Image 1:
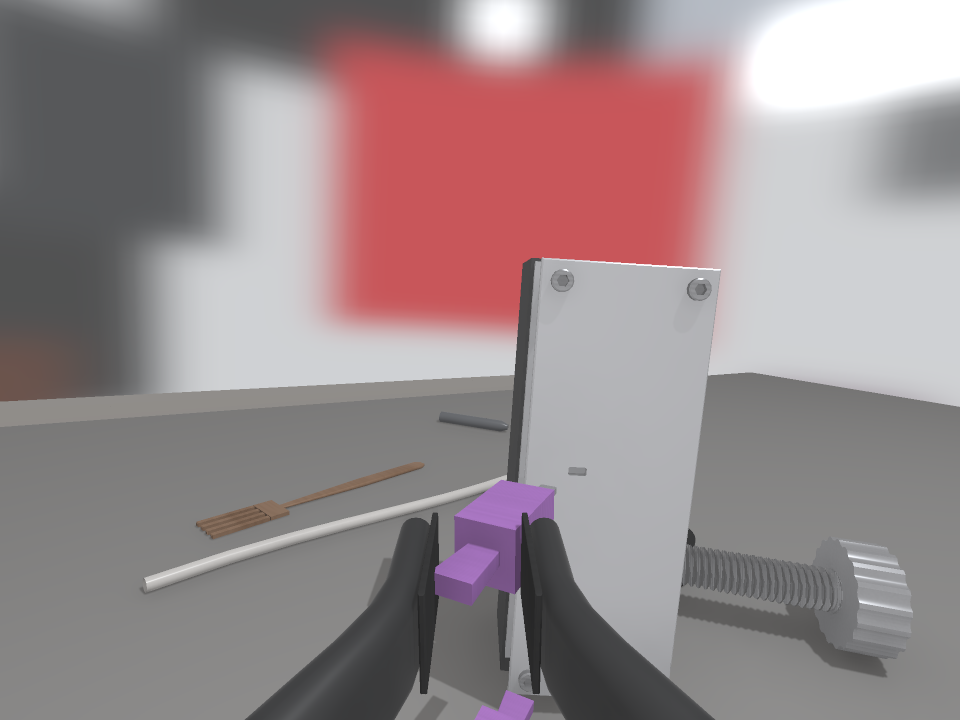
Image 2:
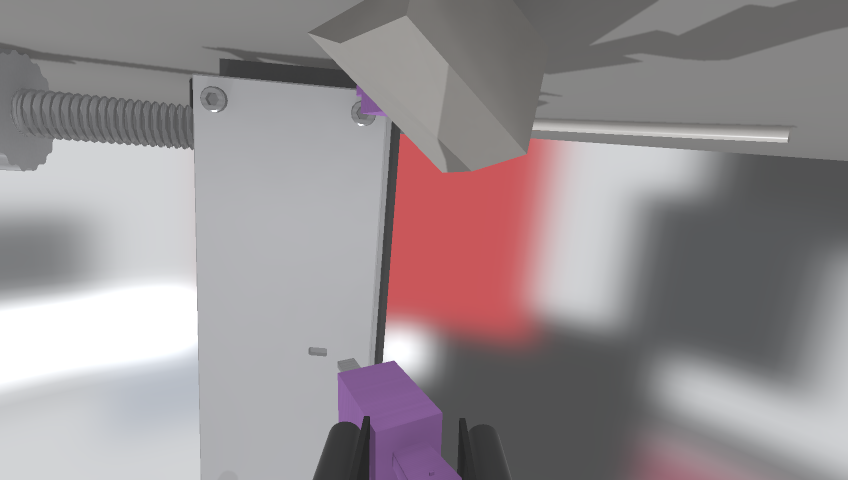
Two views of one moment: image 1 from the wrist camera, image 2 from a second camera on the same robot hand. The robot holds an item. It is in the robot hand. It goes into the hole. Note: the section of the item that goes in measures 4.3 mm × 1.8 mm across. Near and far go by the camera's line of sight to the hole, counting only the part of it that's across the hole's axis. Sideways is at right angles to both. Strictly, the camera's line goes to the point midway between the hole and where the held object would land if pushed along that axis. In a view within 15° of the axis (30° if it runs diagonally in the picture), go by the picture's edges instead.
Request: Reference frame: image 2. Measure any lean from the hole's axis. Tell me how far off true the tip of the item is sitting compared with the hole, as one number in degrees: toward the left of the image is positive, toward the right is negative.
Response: 25°
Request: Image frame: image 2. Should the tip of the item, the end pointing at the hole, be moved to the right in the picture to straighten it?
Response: Yes
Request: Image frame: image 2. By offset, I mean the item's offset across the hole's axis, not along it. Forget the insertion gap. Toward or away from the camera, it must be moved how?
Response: Away from the camera
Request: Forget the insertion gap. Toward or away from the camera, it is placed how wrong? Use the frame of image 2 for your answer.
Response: Too much toward the camera
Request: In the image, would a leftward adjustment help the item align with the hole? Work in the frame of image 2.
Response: Yes
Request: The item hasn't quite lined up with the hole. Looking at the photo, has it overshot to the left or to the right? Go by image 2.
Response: It has overshot to the right.
